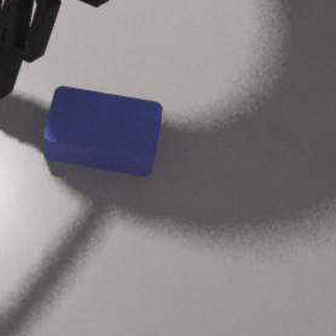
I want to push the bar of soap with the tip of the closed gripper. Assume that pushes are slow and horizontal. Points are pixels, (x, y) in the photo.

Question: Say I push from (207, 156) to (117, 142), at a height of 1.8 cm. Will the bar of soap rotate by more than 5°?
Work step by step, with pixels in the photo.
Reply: In the photo, it goes mostly left.
The center of mass is at (102, 130). Projected to the push's height, it's at (103, 124).
The push's line passes below the center of mass.
Pushing left, below the center of mass, turns it clockwise.
Answer: Yes.
